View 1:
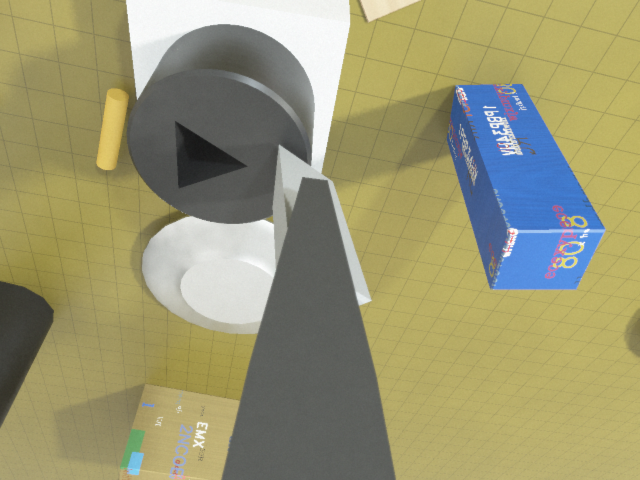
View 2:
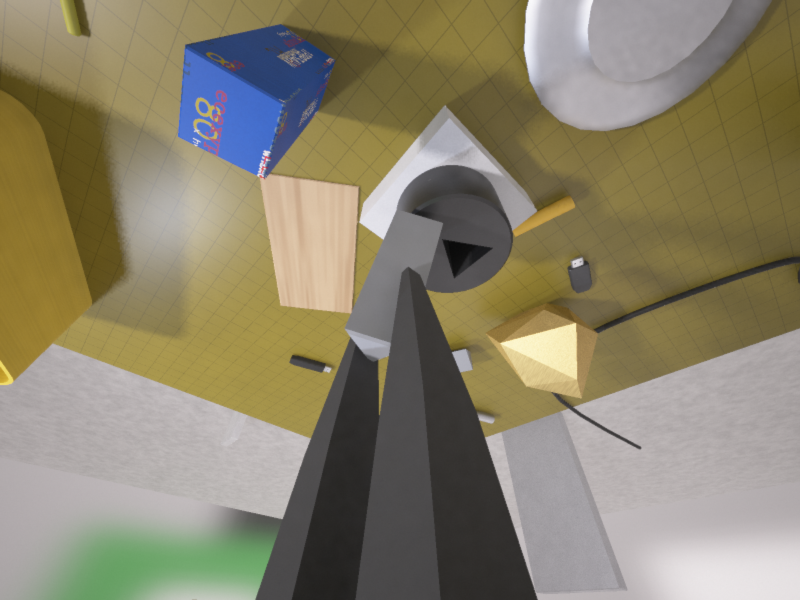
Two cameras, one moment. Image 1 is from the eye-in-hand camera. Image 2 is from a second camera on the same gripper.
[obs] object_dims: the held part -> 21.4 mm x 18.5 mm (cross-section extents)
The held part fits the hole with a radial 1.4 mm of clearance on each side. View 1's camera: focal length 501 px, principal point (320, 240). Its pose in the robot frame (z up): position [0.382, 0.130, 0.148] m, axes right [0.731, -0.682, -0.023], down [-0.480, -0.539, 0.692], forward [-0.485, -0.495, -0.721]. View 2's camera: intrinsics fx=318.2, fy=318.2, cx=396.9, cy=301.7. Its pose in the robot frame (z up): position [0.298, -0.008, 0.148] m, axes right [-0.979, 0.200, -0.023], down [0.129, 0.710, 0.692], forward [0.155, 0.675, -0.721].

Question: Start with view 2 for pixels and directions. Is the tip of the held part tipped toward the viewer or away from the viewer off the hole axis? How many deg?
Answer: toward, 5 degrees
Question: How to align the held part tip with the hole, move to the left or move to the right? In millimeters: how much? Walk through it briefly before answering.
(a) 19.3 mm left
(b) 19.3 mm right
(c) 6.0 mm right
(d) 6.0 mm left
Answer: Tip at (417, 225), hole at (463, 256)
Gap along the axis ≈ 3.5 mm
Pushed straight in, it lands at (417, 221)
Its miss has a component of 40.4 px to the left
Scale that way ≈ 2.09 px/mm
Offset = 40.4 / 2.09 = 19.3 mm
Final answer: b
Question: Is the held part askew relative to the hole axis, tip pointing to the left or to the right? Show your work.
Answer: Tip at (417, 225)
50 mm back along its center line: (387, 310)
If it were straight, that would be at (420, 300)
The difference has a component of 36.5 px to the left
At about 2.79 px/mm, that's 36.5 / 2.79 = 13.1 mm
Its rear end leans asin(13.1 / 50) = 15° that way, so its tip points to the right
Final answer: right
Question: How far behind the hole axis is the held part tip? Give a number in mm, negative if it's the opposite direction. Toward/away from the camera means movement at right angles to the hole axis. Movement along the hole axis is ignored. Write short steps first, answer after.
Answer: View 2: tip at (417, 225), hole at (463, 256)
View 1: tip at (294, 177), hole at (200, 159)
Let g be the gap along the axis, d the offset away from view 2's camera, and s the offset to the right in view 2
s ≈ -19.4 mm
In view 2 it looks -18.3 mm out along the axis: 0.6 g + 0.8 d + 0.08 s = -18.3
In view 1 it looks -4.9 mm out along the axis: 0.61 g - 0.3 d + 0.73 s = -4.9
Solving: g = 3.6 mm, d = -23.6 mm
Final answer: -23.6
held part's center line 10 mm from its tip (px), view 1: (296, 189)
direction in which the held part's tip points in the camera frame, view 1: [-0.10, -0.49, 0.87]
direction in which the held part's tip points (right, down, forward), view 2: [0.26, -0.77, 0.59]
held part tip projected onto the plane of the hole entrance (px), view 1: (295, 170)
